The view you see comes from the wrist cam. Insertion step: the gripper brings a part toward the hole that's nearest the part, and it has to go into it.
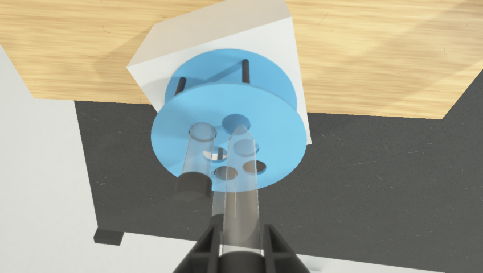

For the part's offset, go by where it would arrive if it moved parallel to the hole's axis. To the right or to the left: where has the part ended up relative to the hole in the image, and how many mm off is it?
To the right, 4 mm

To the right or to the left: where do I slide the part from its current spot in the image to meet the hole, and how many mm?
To the left, 4 mm

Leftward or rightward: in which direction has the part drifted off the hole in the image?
Rightward
